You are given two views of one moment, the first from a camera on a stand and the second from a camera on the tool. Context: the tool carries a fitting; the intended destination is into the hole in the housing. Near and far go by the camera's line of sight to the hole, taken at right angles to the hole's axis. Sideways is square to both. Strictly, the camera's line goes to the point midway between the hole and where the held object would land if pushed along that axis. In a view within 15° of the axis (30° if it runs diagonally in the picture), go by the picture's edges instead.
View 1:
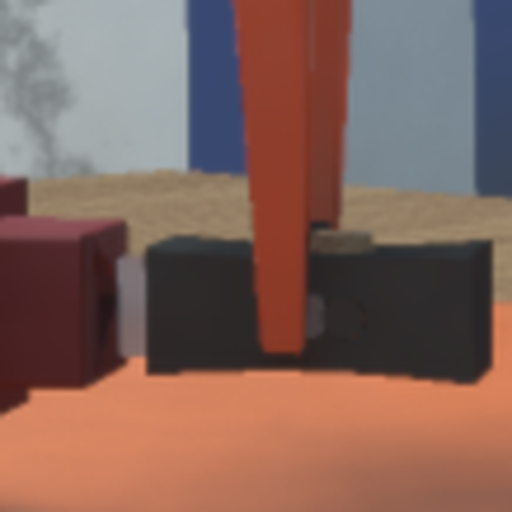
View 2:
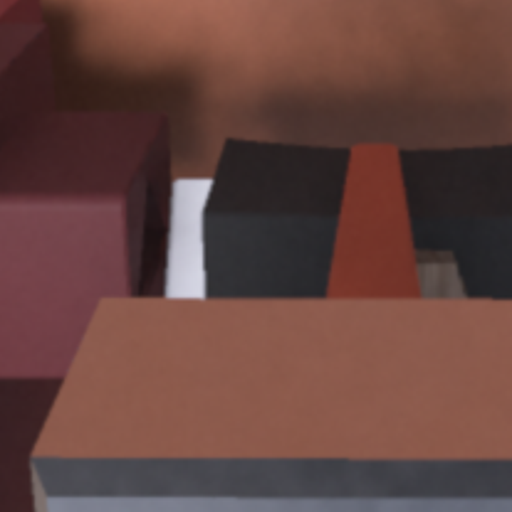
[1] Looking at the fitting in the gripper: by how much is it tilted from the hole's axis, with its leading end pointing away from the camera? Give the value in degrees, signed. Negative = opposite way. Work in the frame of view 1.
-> 0
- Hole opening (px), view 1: [106, 302]
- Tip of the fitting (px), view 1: [126, 302]
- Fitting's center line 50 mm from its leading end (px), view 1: [449, 310]
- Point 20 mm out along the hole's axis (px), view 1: [232, 305]
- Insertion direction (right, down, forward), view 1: [-0.97, 0.02, 0.26]
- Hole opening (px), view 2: [153, 236]
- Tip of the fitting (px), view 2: [176, 236]
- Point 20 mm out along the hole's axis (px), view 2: [298, 237]
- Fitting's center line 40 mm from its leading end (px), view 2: [466, 237]
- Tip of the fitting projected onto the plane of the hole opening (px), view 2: [153, 236]
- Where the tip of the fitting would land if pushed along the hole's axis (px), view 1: [106, 302]
